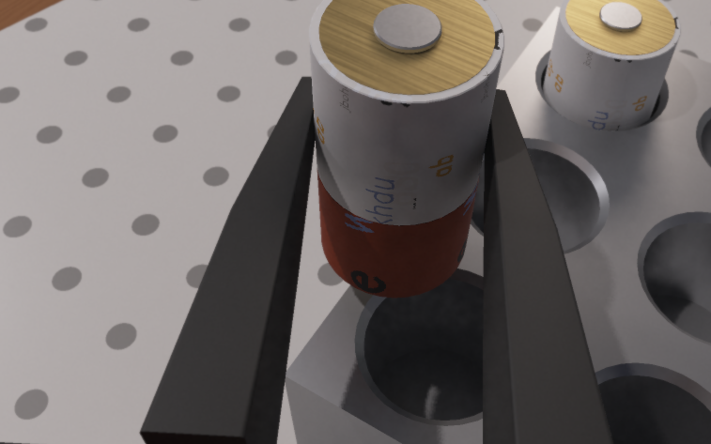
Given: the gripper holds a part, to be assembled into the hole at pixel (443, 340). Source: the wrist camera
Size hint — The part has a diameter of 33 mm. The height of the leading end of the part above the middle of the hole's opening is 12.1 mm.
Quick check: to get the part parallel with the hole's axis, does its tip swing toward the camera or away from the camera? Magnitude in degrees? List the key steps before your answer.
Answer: If it were straight, the part would be seen about 36° from end-on
It's seen about 34° from end-on
Its rear end leans 36 - 34 = 2° toward the camera, so its tip points away from the camera
So: Toward, 2 degrees
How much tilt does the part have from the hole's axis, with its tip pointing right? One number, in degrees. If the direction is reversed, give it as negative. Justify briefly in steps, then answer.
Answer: Tip at (394, 235)
50 mm back along its center line: (404, 77)
If it were straight, that would be at (398, 72)
The difference has a component of 6.6 px right
At about 5.57 px/mm, that's 6.6 / 5.57 = 1.2 mm
Its rear end leans asin(1.2 / 50) = 1° that way, so its tip points left
So: -1
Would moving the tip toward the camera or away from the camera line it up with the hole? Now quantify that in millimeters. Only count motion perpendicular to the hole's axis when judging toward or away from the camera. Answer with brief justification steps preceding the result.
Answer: Tip at (394, 235), hole at (443, 340)
Gap along the axis ≈ 12.1 mm
Pushed straight in, it lands at (393, 264)
Its miss has a component of 72.0 px away from the camera
Scale that way ≈ 3.76 px/mm
Offset = 72.0 / 3.76 = 19.1 mm
So: Toward, 19.1 mm
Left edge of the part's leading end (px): (321, 228)
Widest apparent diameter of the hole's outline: 158 px
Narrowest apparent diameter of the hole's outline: 141 px
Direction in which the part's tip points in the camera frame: [-0.06, 0.63, 0.77]
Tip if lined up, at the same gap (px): (446, 312)
